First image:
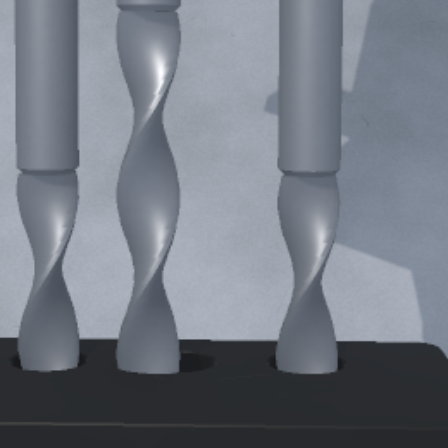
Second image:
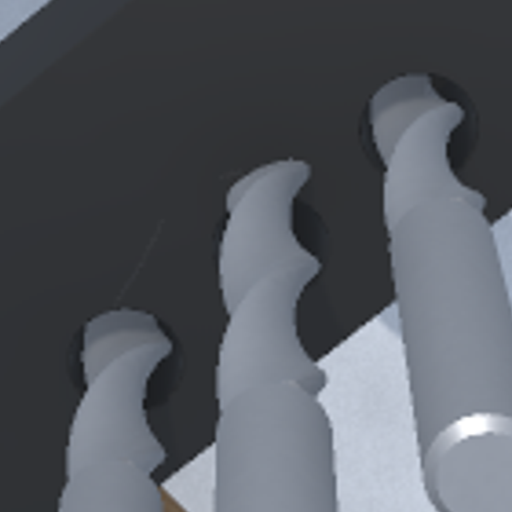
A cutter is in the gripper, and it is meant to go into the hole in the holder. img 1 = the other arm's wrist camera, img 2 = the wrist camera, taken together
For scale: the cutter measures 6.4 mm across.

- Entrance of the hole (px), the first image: (177, 361)
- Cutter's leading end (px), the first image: (148, 369)
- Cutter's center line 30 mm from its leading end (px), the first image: (148, 71)
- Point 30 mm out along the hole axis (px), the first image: (178, 72)
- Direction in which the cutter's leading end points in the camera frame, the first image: [0.00, 1.00, 0.09]
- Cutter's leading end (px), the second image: (267, 186)
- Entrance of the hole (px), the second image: (271, 247)
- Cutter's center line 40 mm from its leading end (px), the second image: (275, 467)
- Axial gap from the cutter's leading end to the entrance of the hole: 0 mm
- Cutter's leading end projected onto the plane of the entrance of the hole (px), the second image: (267, 185)
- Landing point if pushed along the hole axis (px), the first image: (148, 370)
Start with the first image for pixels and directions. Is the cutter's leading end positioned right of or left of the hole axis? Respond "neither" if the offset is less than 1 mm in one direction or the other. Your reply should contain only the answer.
Left
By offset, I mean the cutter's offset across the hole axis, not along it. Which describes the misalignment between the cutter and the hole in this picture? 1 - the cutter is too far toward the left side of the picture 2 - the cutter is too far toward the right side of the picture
1
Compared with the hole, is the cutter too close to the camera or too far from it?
Too close
